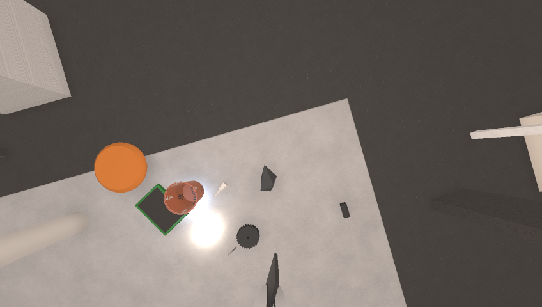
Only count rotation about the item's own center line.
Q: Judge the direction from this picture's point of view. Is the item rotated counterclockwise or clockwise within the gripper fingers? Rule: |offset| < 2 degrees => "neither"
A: clockwise

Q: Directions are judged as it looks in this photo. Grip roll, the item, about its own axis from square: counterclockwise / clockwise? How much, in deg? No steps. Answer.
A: clockwise, 16 degrees

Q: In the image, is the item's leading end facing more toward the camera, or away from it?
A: away

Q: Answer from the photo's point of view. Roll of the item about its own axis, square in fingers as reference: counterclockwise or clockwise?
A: clockwise

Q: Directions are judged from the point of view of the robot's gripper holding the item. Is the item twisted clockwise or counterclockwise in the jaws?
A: clockwise
